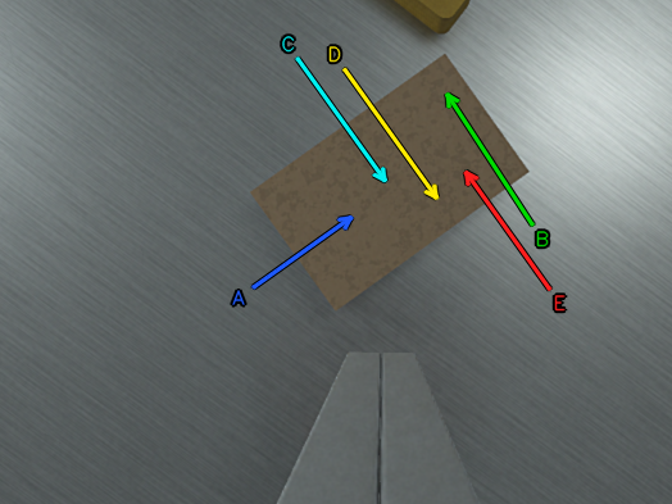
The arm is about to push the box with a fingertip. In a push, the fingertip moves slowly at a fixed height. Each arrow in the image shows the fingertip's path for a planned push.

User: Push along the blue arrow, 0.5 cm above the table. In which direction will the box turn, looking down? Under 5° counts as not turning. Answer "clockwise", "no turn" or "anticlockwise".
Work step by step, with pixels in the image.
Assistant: The push goes from (253, 287) to (350, 217).
In the image, it goes mostly right.
The center of mass is at (390, 185).
The push's line passes through the center of mass.
Pushing right, through the center of mass, slides it with almost no turn.
Answer: no turn
